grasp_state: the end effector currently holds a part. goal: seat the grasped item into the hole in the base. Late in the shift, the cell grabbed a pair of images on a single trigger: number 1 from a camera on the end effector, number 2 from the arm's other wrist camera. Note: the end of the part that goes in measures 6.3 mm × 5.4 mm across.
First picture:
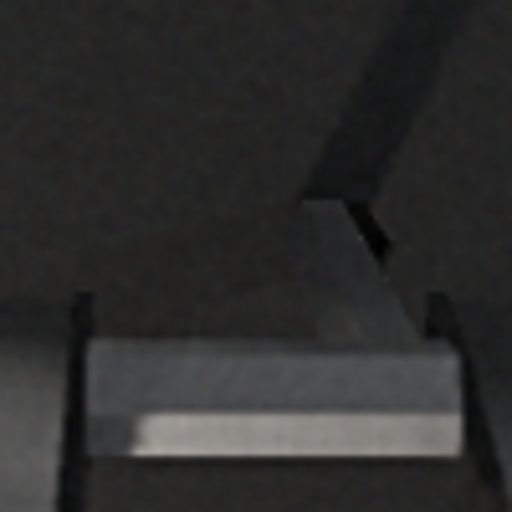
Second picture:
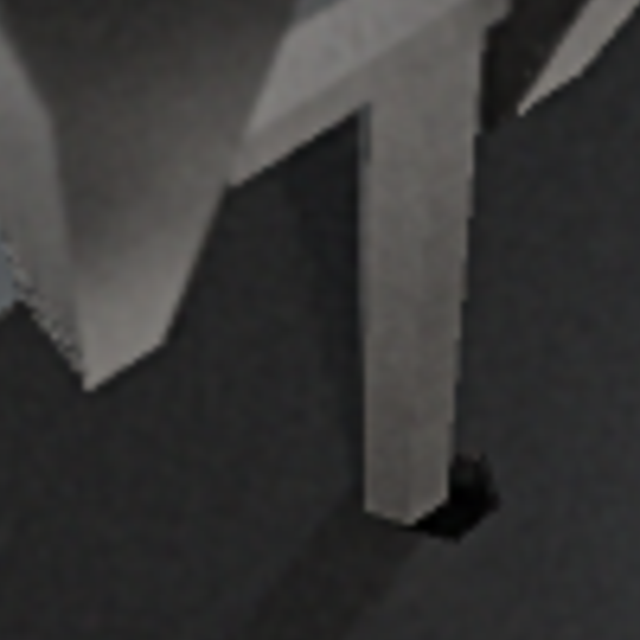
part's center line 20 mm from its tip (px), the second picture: (408,319)
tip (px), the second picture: (400,486)
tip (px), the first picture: (322,232)
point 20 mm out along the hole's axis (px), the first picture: (361,300)
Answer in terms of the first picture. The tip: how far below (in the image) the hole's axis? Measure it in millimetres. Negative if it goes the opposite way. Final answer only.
-1.3
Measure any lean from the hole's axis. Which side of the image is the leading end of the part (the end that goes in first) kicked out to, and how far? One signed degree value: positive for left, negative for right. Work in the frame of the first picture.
3°
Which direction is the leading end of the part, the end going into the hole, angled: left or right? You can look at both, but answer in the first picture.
left
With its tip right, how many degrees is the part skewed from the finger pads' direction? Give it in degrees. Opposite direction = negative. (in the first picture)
0
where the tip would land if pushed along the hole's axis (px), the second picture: (400,494)
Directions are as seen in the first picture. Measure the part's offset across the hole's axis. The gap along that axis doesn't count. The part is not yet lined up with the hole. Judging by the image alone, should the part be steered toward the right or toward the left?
Toward the right
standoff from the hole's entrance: 1.1 mm
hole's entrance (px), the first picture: (348,245)
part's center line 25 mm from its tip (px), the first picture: (353,300)
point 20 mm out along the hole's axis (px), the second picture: (439,333)
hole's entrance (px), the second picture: (440,488)
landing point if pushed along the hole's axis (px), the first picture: (321,229)
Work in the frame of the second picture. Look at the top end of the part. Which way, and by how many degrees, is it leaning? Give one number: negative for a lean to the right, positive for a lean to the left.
-2°
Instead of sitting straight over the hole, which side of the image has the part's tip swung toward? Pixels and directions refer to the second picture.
Left
